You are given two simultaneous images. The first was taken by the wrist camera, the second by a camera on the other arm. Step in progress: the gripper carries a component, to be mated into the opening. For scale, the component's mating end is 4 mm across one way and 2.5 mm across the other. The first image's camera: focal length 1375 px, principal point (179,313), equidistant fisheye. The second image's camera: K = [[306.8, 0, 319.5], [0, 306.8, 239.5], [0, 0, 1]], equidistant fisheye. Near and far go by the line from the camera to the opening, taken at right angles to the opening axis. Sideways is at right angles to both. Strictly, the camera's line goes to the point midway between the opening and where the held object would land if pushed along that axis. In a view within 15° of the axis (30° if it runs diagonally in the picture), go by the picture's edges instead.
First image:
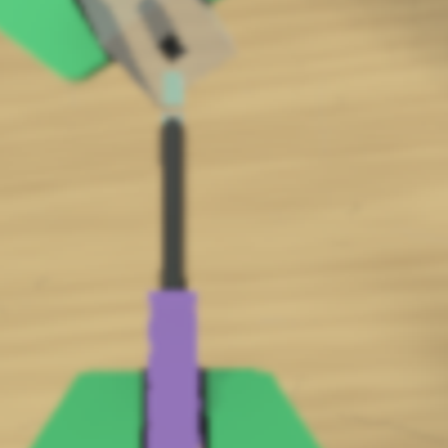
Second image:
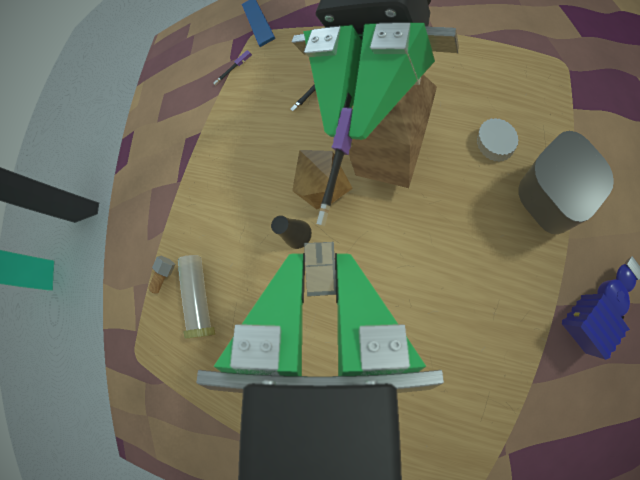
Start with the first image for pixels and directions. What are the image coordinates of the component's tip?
(172,82)

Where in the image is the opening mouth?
(171,48)

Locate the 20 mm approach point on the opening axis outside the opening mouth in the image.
(220,143)

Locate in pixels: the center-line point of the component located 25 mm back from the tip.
(173,235)

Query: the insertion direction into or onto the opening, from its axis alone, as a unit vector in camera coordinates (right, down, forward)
[-0.30, -0.71, 0.64]

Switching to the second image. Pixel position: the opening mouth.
(318,242)

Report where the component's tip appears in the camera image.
(320,224)

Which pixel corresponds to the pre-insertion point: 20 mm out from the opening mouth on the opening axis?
(316,200)

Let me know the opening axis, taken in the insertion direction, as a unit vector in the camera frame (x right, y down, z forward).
[0.05, 1.00, -0.03]

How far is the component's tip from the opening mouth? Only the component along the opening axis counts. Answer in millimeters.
8.2 mm

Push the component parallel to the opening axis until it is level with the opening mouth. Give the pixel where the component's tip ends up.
(321,242)

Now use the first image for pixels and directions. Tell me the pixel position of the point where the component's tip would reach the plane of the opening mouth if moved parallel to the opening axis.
(154,44)

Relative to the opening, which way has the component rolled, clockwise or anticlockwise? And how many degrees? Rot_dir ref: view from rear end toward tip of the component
Hard to tell from this view: somewhere between 37 degrees clockwise and 8 degrees anticlockwise. A closer look or another angle would help.

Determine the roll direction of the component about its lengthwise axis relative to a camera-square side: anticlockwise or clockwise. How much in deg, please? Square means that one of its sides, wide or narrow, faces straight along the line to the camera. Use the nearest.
Can't tell exactly from this view: somewhere between 21 degrees clockwise and 25 degrees anticlockwise. I'd look again from closer, or from another side.

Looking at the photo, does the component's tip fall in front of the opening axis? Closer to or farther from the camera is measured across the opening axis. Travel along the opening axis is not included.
yes

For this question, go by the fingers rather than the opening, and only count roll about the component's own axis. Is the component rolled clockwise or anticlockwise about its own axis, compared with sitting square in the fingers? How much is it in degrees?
Hard to tell from this view: probably between 17 degrees clockwise and 28 degrees anticlockwise. A closer look or another angle would help.

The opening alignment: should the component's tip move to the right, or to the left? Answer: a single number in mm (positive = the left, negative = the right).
-1.8

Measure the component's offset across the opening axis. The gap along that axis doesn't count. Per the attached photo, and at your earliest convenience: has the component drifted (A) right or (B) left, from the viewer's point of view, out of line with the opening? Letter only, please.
B

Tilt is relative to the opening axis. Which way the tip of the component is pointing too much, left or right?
It points too much to the right.
